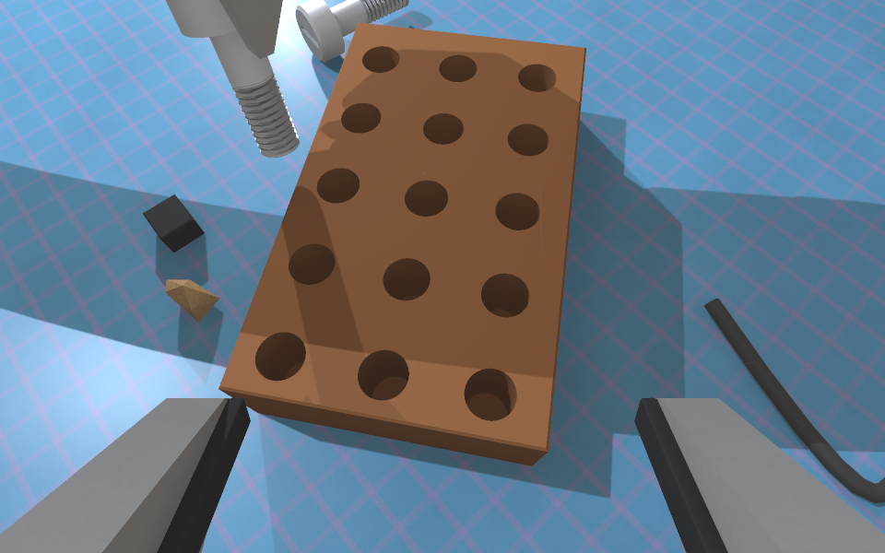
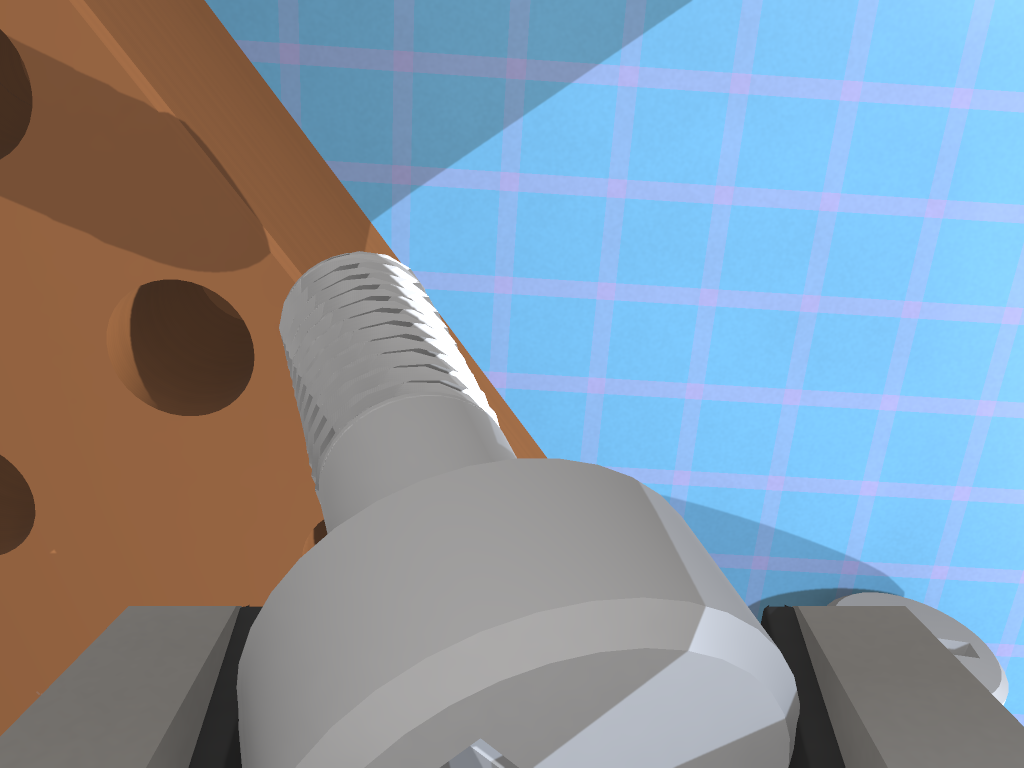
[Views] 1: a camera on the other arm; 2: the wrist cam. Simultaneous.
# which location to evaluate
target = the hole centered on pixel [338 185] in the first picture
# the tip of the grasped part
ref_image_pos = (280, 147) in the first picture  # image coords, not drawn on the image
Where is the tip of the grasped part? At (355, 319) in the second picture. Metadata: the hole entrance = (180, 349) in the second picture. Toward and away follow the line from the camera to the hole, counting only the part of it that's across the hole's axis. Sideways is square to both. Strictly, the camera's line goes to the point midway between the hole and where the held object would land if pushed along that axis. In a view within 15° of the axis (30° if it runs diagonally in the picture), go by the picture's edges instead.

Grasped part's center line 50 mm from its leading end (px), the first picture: (225, 13)
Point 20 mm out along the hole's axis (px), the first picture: (327, 152)
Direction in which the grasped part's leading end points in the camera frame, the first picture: [0.14, 0.70, 0.70]
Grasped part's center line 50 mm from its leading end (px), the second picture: (494, 679)
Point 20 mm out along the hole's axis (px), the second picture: (114, 423)
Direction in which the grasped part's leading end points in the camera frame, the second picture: [-0.31, -0.50, 0.81]
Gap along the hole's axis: 11 mm
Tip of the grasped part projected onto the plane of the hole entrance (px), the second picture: (370, 288)
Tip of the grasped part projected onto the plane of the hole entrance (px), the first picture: (288, 164)

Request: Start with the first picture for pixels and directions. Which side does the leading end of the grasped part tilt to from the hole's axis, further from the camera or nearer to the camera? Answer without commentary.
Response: Nearer

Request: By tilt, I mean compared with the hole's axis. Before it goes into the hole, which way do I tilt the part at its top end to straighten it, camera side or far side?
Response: Camera side

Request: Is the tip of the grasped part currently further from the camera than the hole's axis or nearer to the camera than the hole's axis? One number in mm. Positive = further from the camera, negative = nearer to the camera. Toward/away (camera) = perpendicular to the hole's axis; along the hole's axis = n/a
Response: 18

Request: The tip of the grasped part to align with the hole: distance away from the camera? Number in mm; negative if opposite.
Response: -18
